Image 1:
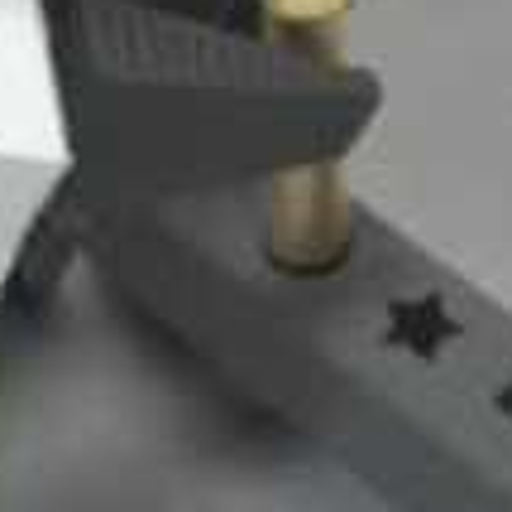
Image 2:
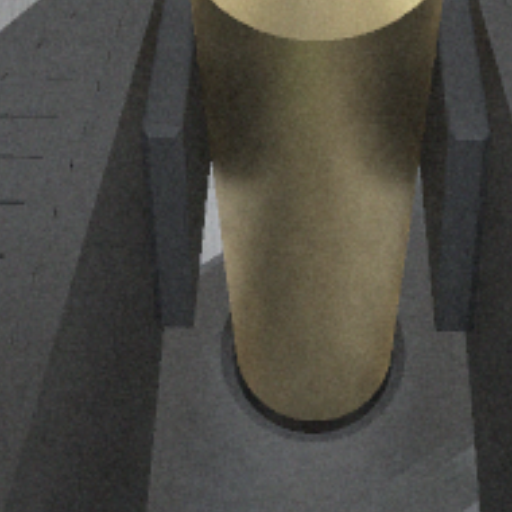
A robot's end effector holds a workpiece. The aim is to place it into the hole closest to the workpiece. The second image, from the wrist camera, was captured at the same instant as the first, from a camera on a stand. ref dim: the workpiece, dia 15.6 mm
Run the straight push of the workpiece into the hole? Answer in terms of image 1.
Yes. It's lined up and straight, so push it straight in.
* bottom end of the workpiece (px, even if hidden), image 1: (305, 238)
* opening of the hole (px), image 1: (305, 238)
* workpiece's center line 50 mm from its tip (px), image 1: (303, 70)
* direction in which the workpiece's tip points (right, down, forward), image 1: [0.06, 0.66, 0.75]
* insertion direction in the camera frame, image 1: [0.06, 0.66, 0.75]
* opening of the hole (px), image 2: (312, 350)
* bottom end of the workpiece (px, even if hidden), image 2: (313, 350)
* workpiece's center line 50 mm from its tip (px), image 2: (315, 116)
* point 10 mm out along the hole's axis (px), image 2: (312, 315)
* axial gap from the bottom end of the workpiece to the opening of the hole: 0.2 mm
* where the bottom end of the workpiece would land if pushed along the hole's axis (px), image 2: (313, 351)
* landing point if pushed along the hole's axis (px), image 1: (305, 239)
